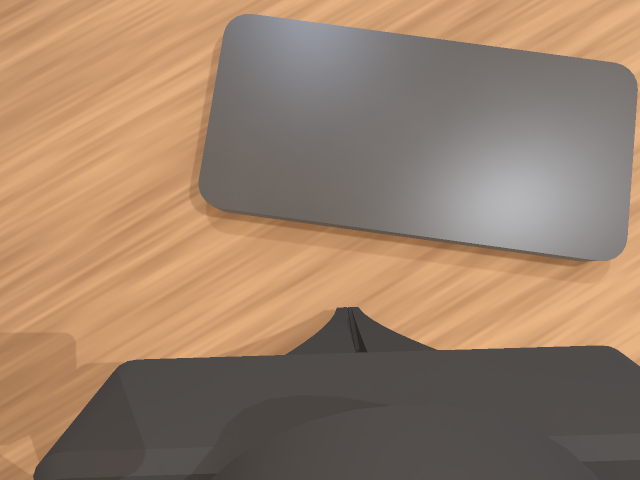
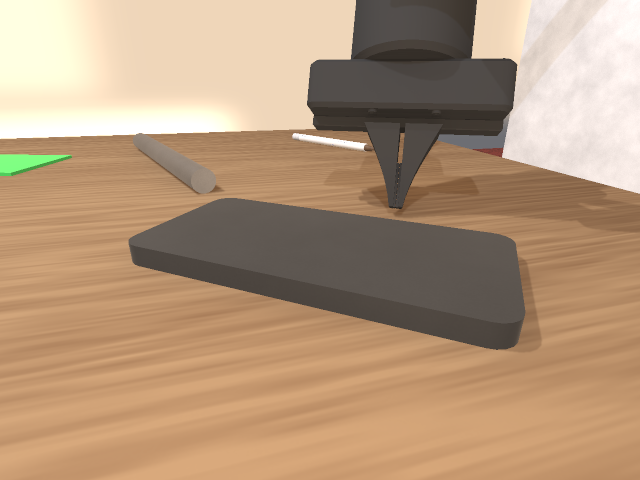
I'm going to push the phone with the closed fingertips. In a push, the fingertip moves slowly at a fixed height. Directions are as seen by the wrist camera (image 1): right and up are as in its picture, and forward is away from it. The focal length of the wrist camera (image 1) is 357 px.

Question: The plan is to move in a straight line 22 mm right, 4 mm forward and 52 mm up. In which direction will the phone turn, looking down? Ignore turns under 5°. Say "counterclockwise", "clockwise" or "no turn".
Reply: no turn
